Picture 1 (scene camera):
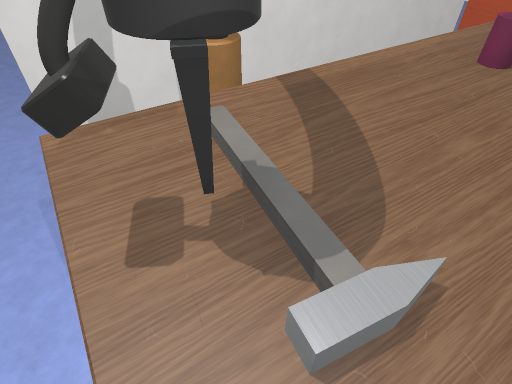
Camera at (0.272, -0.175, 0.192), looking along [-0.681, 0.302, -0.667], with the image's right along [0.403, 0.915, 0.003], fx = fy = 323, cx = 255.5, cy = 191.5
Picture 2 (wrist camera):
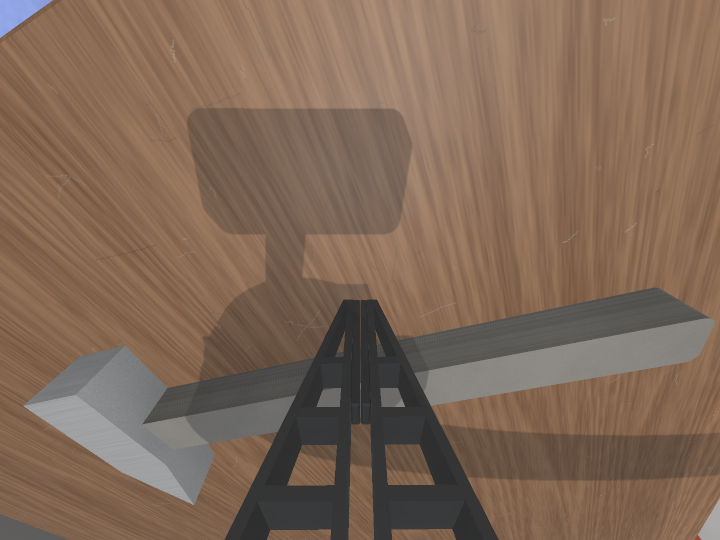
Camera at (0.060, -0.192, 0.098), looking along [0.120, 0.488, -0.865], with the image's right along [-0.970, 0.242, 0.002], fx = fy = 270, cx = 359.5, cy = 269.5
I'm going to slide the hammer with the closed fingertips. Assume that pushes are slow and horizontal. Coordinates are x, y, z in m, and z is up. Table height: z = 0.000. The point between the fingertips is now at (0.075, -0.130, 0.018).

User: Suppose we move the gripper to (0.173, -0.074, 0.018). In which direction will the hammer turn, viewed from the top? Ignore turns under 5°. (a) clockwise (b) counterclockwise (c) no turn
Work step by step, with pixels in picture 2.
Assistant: The push goes from (360, 308) to (203, 428).
In picture 2, it goes mostly left.
The center of mass is at (170, 418). Projected to the push's height, it's at (165, 426).
The push's line passes below the center of mass.
Pushing left, below the center of mass, turns it clockwise.
Answer: a

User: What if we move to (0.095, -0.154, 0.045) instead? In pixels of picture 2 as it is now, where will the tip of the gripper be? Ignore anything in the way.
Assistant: (262, 318)

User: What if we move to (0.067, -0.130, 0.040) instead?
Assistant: (388, 349)

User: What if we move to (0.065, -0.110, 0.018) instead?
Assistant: (396, 342)

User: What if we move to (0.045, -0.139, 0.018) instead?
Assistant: (437, 271)

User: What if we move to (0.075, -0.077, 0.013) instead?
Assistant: (387, 387)
